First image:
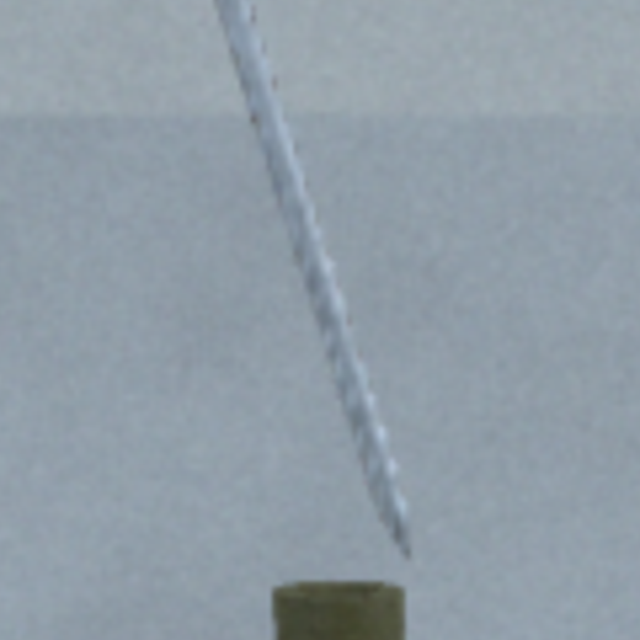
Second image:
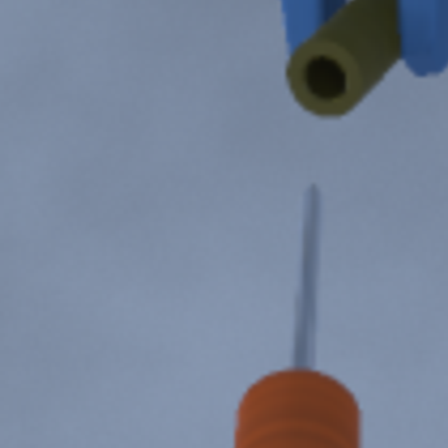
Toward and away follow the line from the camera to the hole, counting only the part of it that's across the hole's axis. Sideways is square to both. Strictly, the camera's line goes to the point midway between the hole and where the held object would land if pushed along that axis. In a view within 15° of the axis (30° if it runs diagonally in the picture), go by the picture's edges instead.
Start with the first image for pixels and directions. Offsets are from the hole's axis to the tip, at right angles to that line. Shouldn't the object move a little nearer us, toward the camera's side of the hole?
Yes
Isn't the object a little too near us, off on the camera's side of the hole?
No
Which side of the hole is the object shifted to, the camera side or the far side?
The far side, 10 mm.
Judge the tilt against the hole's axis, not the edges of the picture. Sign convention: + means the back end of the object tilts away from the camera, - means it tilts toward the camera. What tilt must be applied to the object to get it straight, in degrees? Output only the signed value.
-10.2
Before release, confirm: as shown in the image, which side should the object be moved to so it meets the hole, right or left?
Left
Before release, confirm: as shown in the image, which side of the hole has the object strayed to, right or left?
Right
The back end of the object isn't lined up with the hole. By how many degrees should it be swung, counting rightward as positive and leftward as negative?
+17.2°
